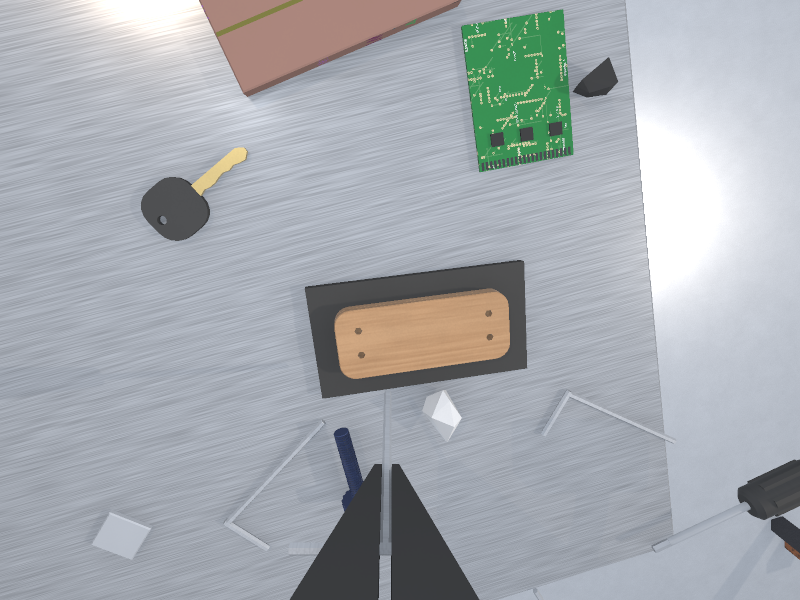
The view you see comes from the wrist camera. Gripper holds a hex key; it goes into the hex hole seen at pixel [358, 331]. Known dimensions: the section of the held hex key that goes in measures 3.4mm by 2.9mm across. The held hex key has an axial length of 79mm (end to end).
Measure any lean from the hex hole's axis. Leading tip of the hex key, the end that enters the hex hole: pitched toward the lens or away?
Toward the lens

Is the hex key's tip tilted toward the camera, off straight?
Yes.

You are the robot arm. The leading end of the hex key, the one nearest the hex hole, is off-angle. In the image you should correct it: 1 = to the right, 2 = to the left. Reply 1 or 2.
2

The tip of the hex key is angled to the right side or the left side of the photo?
It is angled to the right side.

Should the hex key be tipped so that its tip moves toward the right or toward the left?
Its tip should move toward the left.

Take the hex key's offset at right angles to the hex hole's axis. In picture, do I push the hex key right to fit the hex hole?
No

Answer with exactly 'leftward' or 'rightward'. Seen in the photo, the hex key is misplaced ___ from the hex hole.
rightward

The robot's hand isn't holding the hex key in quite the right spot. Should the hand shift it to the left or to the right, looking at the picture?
It should shift it to the left.

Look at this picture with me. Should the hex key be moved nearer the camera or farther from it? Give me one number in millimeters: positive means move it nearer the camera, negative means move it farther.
+25.0 mm

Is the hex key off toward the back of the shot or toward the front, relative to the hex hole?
Toward the back

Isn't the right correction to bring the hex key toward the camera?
Yes
